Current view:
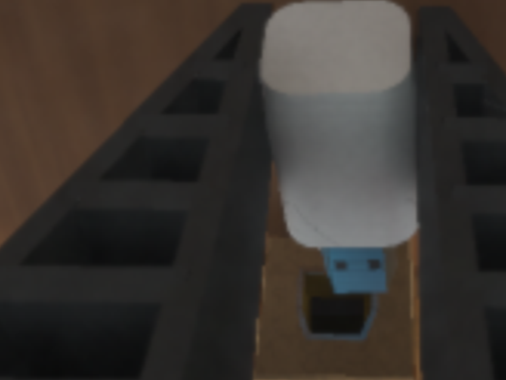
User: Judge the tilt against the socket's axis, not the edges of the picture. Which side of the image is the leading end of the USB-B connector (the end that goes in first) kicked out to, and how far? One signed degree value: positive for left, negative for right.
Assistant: -4°

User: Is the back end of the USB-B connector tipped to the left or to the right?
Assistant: left

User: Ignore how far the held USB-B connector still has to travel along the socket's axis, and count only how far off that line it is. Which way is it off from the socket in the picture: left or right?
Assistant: Right
